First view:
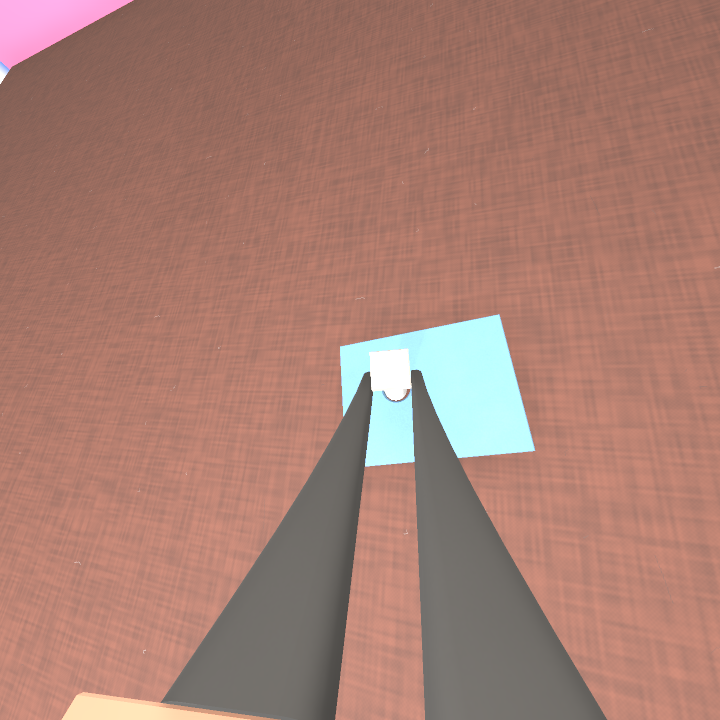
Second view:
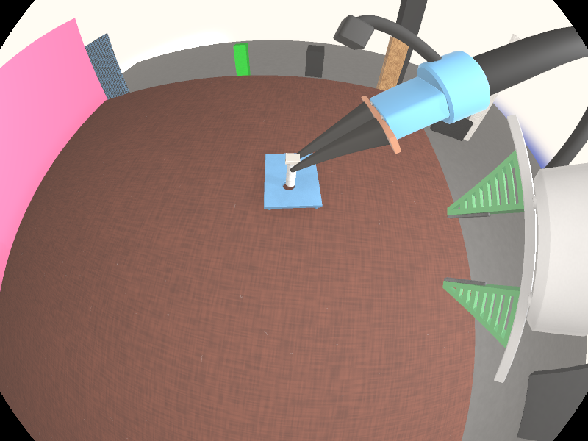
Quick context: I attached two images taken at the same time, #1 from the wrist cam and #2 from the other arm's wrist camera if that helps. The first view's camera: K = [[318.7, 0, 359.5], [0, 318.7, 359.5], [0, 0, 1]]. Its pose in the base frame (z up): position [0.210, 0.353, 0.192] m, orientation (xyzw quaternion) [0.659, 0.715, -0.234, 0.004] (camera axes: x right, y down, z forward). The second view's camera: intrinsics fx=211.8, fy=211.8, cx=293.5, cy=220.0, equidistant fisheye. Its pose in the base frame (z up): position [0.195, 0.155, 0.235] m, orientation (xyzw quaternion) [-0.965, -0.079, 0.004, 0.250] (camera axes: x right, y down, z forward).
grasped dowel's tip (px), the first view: [395, 389]
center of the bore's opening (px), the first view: [396, 387]
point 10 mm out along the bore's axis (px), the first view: [392, 382]
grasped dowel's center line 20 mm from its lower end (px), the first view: [393, 380]
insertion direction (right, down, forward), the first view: [0.31, 0.33, 0.89]
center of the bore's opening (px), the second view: [288, 185]
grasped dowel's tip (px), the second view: [290, 183]
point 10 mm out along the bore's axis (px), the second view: [288, 179]
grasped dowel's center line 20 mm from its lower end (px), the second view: [291, 170]
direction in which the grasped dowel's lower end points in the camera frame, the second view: [-0.08, 0.61, 0.79]
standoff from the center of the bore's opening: 3 mm
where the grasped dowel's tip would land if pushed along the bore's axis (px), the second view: [290, 184]
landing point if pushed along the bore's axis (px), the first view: [396, 390]
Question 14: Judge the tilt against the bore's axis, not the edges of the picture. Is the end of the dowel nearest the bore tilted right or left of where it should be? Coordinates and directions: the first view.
left
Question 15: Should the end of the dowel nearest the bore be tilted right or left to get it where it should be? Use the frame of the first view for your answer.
right
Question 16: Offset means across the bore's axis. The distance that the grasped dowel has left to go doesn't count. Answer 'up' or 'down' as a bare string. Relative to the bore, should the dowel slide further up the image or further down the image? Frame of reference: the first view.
up
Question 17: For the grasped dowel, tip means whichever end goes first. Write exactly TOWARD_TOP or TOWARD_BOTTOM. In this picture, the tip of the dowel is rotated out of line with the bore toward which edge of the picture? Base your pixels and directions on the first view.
TOWARD_TOP
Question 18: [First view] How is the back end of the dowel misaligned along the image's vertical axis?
Tilted down
